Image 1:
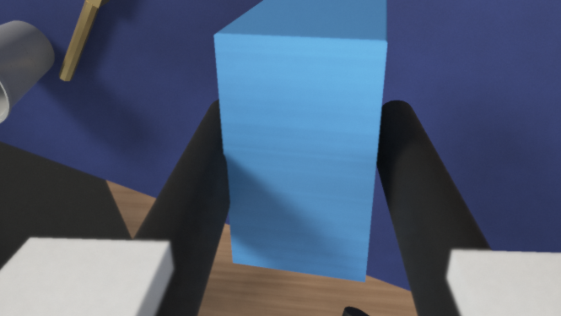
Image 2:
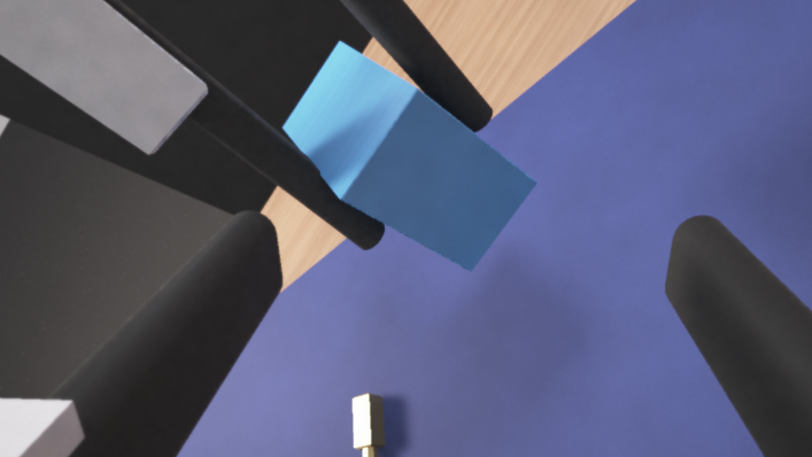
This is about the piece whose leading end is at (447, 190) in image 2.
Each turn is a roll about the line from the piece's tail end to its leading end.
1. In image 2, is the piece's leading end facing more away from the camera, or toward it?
Toward

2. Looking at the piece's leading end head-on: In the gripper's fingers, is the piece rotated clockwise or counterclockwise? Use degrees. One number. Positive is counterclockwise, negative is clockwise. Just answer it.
+9
